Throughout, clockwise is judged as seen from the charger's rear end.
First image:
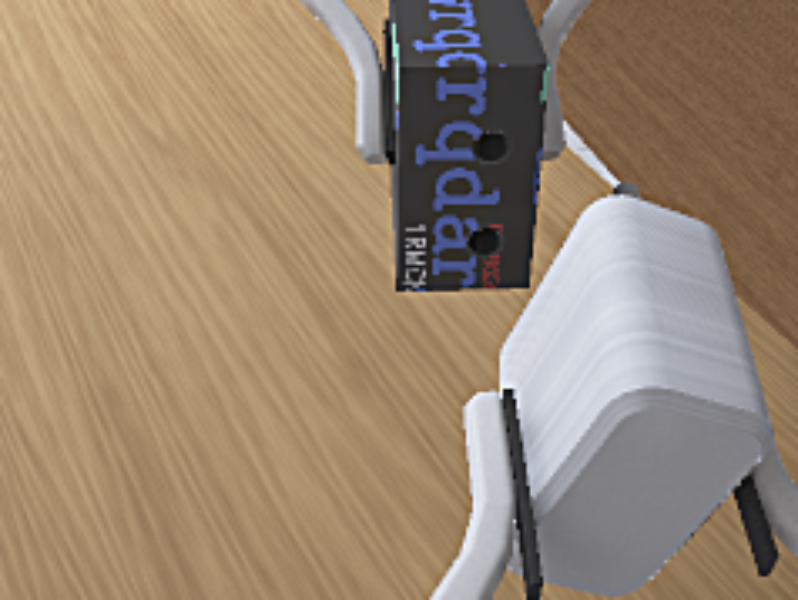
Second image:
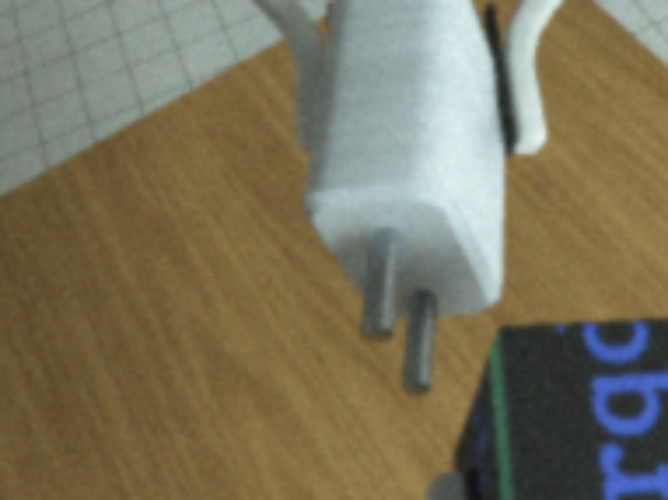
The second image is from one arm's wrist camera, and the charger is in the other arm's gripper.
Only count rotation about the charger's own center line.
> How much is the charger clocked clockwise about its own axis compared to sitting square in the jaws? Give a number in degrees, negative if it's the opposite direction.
21
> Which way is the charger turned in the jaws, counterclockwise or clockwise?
Clockwise
